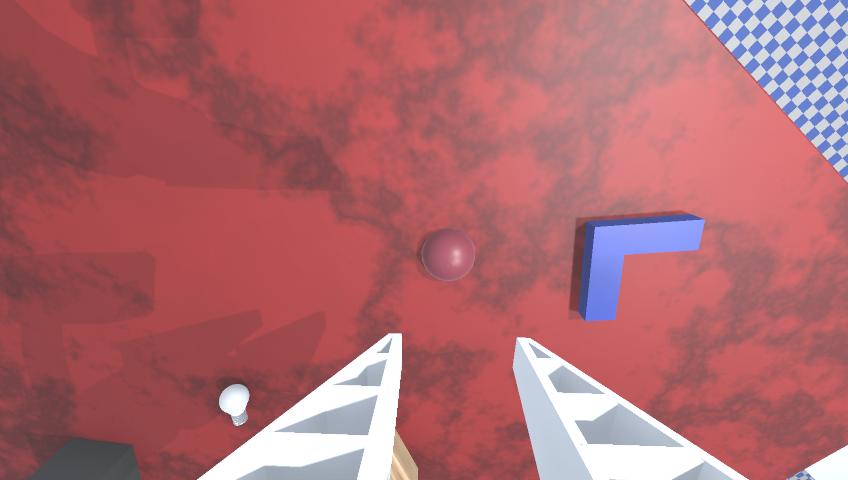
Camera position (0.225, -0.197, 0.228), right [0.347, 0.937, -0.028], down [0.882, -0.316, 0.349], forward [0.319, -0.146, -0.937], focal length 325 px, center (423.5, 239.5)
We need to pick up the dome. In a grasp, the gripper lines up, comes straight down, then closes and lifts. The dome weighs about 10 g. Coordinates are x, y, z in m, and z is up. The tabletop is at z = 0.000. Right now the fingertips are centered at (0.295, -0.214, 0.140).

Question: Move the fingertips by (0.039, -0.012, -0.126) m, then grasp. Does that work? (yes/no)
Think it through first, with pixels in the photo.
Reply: Open fingertips: (421, 280) and (471, 281)
Their height above the table: 0.014 m
Way in: clear.
The fingers overlap it by 0.004 m from their tips.
They meet a corner or a slope.
That's too steep for friction to hold.
Answer: no

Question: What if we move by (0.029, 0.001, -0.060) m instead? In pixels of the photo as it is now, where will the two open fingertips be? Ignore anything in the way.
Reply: (434, 314) and (504, 316)

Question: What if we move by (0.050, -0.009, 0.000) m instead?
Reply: (428, 455) and (525, 459)
